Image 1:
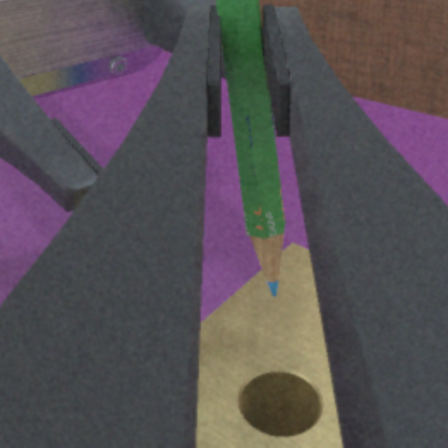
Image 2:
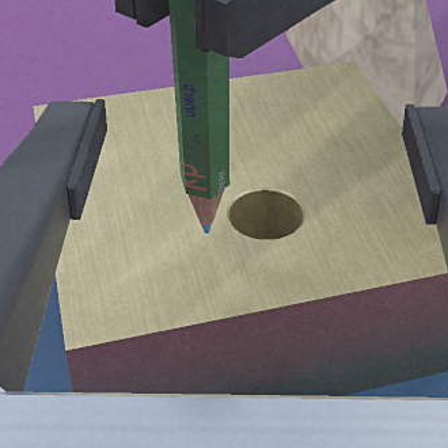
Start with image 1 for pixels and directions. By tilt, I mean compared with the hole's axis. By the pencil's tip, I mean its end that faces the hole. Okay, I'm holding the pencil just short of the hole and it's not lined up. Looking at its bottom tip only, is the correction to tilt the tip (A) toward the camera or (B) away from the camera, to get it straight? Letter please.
B
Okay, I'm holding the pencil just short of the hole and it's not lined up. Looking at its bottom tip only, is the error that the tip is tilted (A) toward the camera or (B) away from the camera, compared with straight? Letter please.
A
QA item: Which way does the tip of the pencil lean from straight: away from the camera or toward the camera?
The tip leans 8° toward the camera.
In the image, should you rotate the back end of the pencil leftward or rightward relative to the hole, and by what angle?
Rightward, 7°
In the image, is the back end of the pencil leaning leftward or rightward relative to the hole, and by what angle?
Leftward, 7°
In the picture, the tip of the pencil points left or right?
right
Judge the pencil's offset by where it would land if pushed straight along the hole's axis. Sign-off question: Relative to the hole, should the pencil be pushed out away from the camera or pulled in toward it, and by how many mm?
In toward the camera, 17 mm
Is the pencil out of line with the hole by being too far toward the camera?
No
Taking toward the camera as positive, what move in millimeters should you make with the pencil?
17 mm
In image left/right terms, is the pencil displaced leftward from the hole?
Yes
